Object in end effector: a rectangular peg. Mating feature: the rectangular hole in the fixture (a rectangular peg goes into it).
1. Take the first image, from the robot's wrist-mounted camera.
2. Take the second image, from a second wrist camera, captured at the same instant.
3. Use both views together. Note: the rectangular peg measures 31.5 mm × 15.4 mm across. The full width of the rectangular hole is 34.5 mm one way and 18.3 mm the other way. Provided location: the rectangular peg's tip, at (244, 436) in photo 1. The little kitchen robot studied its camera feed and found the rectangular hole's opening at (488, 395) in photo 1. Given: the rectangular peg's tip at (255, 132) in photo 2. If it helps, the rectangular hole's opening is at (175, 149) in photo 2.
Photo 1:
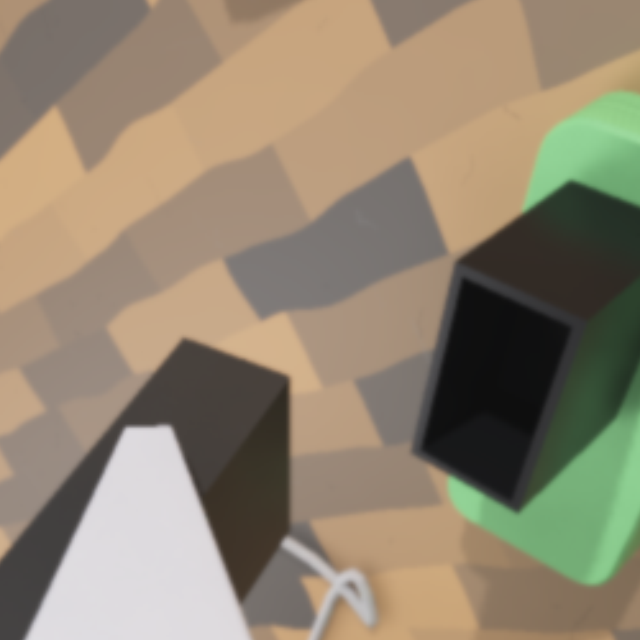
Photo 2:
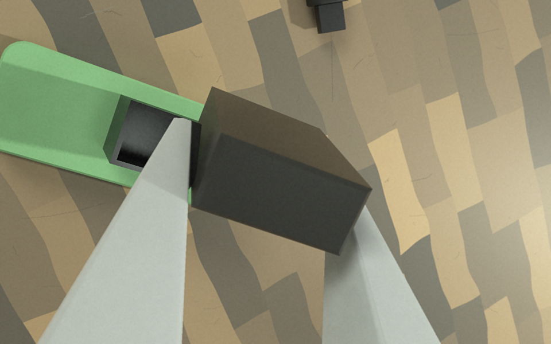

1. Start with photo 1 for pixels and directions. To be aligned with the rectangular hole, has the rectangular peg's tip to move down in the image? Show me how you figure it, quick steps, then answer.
Tip at (244, 436), rectangular hole at (488, 395)
Gap along the axis ≈ 42.5 mm
Pushed straight in, it lands at (423, 305)
Its miss has a component of 110.4 px up in the image
Scale that way ≈ 6.37 px/mm
Offset = 110.4 / 6.37 = 17.3 mm
So: yes
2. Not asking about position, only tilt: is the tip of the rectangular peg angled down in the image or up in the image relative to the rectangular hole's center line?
up
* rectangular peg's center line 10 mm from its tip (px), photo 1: (206, 487)
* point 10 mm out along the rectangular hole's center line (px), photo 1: (452, 425)
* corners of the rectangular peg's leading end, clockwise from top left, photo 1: (194, 340), (287, 374), (287, 519), (209, 486)
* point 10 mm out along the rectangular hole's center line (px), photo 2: (181, 153)
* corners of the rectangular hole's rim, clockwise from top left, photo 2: (134, 106), (231, 139), (213, 188), (116, 159)
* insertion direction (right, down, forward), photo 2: [-0.36, -0.18, 0.92]
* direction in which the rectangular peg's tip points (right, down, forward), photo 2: [-0.14, -0.32, 0.94]
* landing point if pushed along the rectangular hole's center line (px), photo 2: (216, 118)
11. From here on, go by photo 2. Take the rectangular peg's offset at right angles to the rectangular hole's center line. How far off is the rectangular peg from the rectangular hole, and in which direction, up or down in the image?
10.0 mm up
